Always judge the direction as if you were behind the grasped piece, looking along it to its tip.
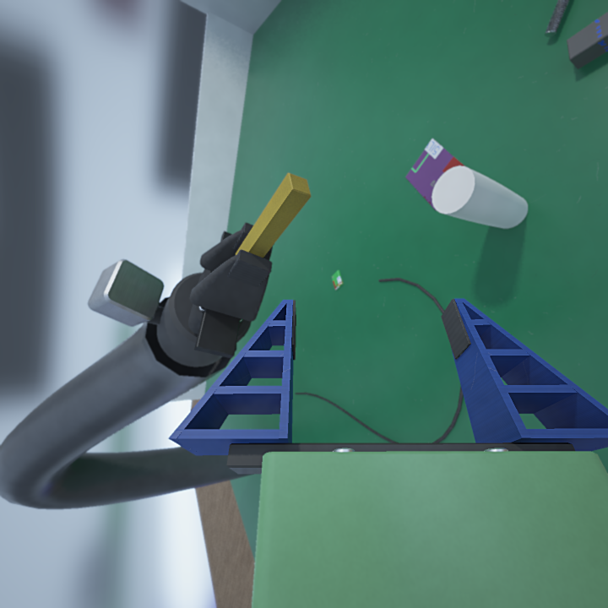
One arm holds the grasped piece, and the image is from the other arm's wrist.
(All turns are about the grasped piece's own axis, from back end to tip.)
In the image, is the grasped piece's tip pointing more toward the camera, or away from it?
toward
